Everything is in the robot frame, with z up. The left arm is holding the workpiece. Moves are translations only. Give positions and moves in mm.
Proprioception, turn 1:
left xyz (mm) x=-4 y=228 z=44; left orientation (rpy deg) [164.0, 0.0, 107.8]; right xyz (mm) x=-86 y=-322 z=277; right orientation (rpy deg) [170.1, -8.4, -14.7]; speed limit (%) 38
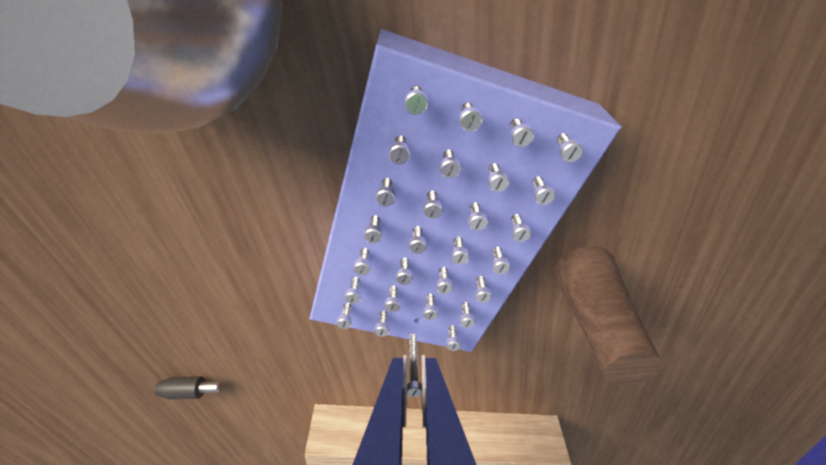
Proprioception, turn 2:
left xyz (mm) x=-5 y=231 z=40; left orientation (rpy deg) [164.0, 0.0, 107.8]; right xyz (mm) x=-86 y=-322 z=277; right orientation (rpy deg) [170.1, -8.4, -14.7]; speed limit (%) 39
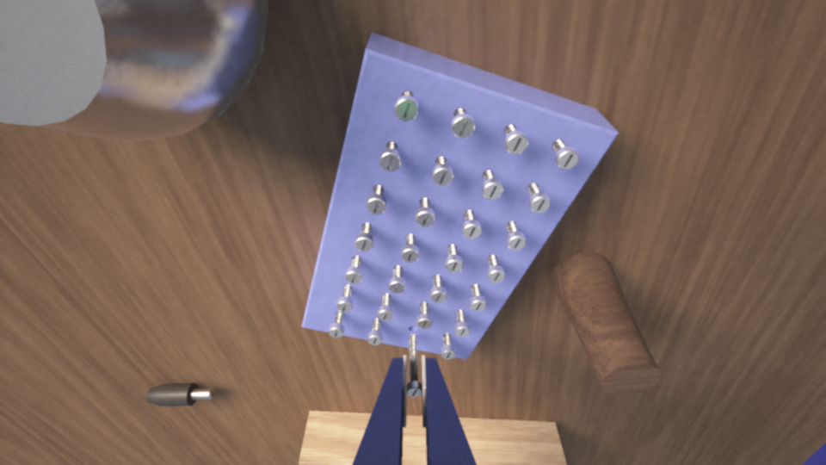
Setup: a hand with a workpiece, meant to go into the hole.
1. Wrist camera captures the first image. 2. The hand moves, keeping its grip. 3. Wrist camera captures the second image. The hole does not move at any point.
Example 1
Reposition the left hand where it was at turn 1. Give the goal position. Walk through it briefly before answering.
Now at x=-5 y=231 z=40
Move by x=1 y=-3 z=4
x: -5 + 1 = -4
y: 231 - 3 = 228
z: 40 + 4 = 44
Answer: x=-4 y=228 z=44
